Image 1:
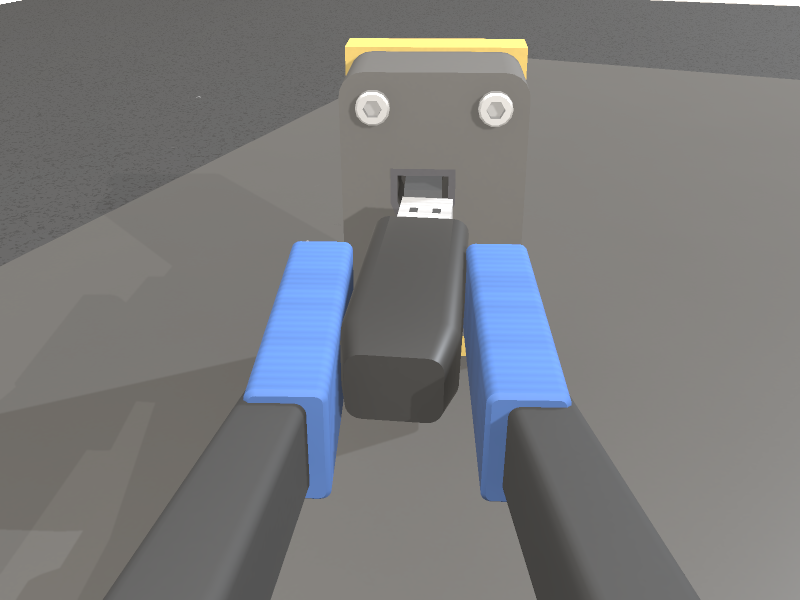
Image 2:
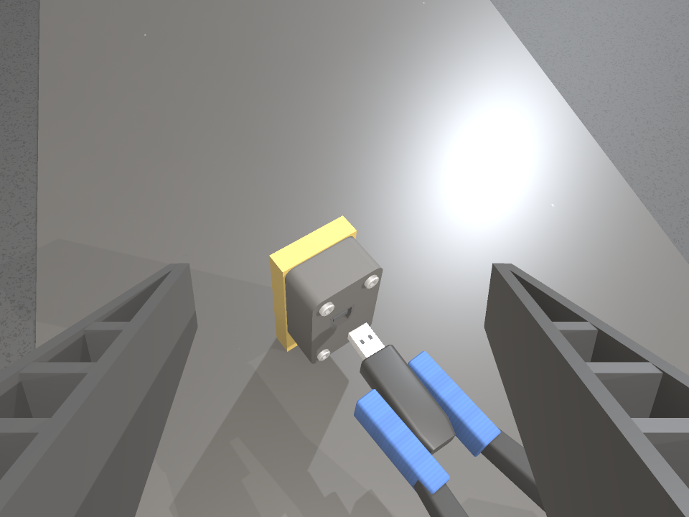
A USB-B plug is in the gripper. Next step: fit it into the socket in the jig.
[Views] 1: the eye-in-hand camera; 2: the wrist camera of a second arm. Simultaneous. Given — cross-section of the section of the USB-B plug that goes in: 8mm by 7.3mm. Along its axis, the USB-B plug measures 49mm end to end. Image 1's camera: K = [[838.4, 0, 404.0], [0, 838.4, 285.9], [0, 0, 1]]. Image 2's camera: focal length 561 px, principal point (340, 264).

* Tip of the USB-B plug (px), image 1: (427, 218)
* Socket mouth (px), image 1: (422, 197)
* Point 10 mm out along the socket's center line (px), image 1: (420, 220)
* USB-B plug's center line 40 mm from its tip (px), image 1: (402, 345)
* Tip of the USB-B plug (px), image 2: (356, 332)
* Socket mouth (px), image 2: (342, 317)
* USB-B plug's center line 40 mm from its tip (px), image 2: (423, 422)
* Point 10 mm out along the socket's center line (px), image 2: (358, 337)
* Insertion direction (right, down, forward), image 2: [-0.59, -0.68, 0.43]
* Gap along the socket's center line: 7.6 mm
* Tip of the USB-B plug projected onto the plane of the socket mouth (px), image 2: (343, 317)
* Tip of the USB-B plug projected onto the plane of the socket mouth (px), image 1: (428, 201)
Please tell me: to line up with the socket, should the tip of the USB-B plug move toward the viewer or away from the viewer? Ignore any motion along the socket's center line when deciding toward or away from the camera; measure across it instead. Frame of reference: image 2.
Toward
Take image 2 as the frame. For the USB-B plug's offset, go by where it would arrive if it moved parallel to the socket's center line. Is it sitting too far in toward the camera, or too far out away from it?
Too far out away from it
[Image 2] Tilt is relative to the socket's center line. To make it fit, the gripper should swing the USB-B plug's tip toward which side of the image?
Left
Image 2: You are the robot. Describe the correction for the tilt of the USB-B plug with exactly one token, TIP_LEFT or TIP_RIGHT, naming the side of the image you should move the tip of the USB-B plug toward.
TIP_LEFT
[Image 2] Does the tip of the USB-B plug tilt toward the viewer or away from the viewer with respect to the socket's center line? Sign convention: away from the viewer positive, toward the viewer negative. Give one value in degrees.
+1
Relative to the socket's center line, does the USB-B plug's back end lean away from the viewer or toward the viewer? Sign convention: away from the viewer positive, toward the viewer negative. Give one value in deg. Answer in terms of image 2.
-1
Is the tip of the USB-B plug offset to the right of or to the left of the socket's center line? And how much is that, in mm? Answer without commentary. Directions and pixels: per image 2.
Right, 0.7 mm
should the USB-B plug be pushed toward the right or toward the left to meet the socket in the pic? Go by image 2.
toward the left
